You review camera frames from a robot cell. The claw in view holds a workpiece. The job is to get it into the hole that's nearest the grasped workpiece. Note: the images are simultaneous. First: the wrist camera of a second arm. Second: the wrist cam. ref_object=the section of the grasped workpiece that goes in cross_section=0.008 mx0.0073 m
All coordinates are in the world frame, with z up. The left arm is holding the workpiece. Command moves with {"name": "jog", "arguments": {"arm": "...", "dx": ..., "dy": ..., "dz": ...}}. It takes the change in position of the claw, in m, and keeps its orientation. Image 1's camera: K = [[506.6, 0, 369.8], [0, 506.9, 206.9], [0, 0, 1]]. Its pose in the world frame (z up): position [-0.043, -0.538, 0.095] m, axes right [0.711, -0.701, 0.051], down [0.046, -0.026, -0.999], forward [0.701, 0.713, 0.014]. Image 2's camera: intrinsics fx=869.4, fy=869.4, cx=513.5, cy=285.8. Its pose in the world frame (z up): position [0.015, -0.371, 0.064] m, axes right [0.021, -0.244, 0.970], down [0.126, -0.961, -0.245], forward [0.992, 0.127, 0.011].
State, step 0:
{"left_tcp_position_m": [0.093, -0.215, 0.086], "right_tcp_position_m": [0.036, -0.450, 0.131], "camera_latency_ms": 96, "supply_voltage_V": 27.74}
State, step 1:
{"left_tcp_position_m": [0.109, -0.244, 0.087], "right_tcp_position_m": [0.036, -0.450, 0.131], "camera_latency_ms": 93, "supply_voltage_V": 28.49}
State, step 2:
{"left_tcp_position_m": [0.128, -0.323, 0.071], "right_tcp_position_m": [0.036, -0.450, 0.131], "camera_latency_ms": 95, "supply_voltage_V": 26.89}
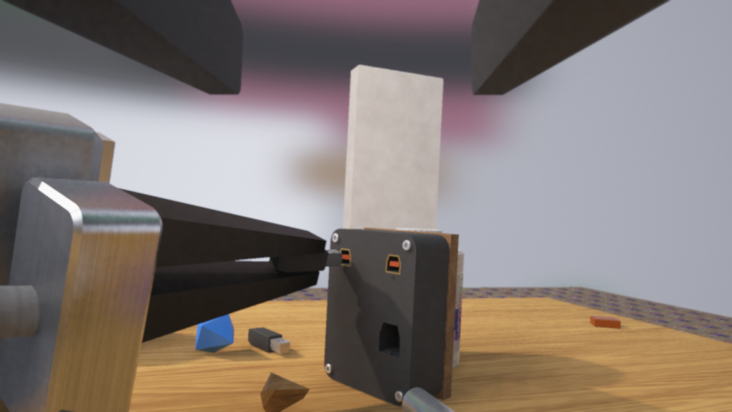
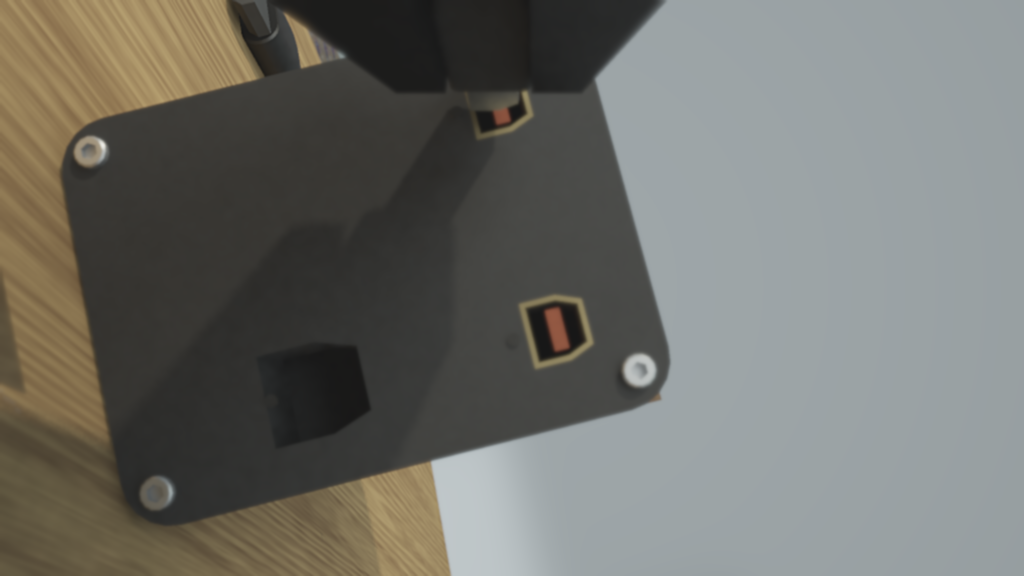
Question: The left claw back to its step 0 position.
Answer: {"name": "jog", "arguments": {"arm": "left", "dx": -0.035, "dy": 0.108, "dz": 0.015}}
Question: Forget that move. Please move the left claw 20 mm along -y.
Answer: {"name": "jog", "arguments": {"arm": "left", "dx": 0.000, "dy": -0.020, "dz": 0.000}}
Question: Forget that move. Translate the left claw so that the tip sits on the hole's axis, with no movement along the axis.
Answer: {"name": "jog", "arguments": {"arm": "left", "dx": 0.000, "dy": -0.001, "dz": 0.000}}
